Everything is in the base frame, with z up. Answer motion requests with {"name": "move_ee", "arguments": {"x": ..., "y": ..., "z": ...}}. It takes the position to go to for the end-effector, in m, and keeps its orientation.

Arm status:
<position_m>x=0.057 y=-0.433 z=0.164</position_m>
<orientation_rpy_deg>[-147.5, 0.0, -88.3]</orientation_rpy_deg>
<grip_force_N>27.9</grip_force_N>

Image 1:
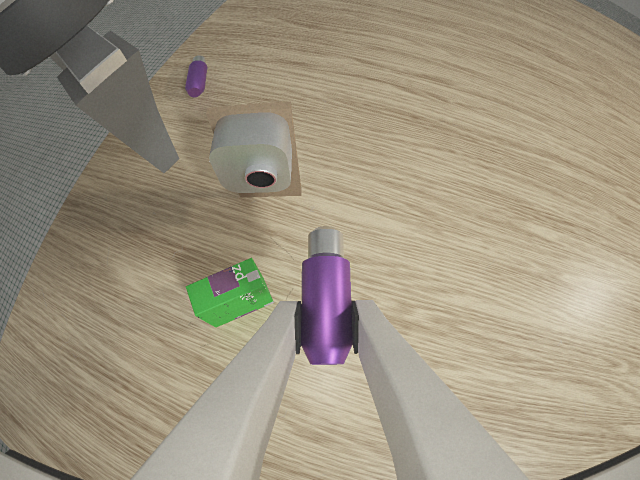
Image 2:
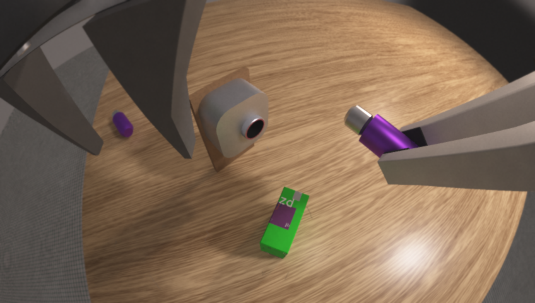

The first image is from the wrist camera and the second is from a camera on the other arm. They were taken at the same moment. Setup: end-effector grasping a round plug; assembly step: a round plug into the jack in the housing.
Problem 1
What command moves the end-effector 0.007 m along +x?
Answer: {"name": "move_ee", "arguments": {"x": 0.064, "y": -0.433, "z": 0.164}}
